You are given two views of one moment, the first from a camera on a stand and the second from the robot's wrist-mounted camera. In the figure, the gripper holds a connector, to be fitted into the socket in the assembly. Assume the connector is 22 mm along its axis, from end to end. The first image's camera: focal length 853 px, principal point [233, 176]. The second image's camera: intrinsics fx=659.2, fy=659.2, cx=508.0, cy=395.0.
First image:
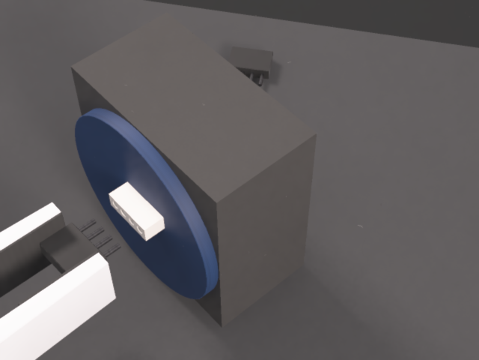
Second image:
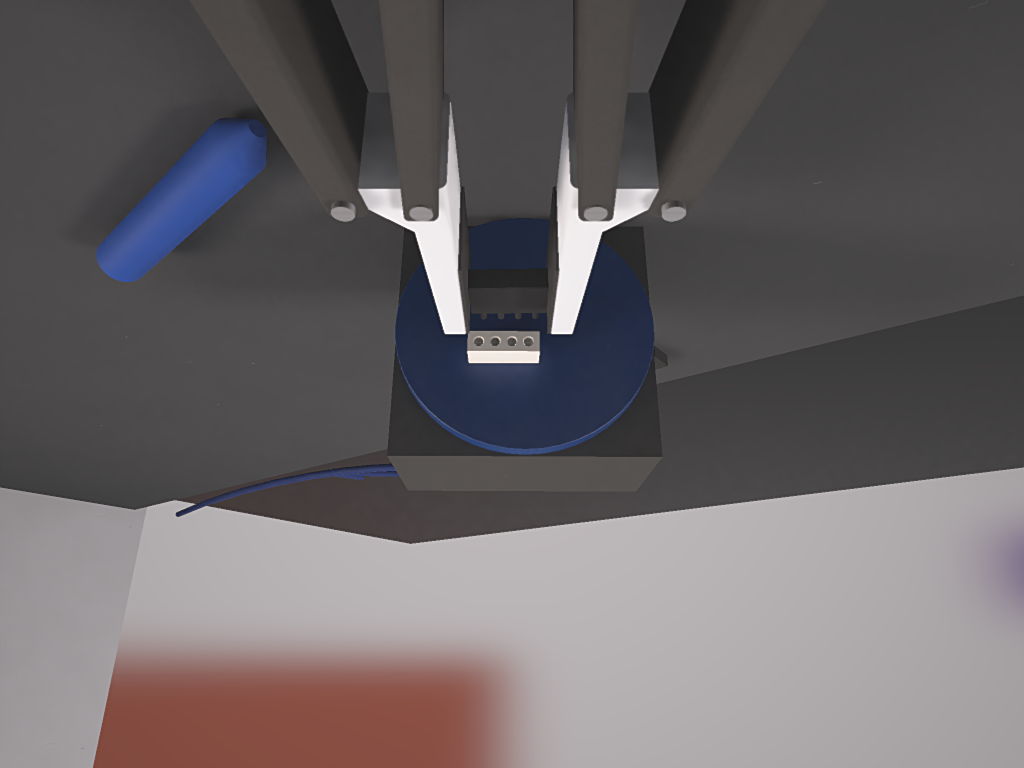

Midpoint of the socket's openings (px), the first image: [127, 217]
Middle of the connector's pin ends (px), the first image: [106, 232]
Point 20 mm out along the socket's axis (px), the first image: [82, 246]
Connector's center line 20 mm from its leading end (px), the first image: [62, 262]
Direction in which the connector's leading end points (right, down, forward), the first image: [0.74, -0.51, 0.44]
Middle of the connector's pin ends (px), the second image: [509, 316]
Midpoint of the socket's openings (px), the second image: [503, 341]
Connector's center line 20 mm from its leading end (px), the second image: [508, 282]
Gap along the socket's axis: 9 mm
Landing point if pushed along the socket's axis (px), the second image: [509, 329]
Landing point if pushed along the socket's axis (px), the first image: [125, 220]

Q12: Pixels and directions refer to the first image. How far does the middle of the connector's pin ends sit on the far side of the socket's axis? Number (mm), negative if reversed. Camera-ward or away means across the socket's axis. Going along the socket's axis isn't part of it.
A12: +4

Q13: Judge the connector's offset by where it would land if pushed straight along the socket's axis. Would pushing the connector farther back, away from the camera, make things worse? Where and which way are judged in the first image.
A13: Yes

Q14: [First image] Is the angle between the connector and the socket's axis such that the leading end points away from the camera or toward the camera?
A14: Away
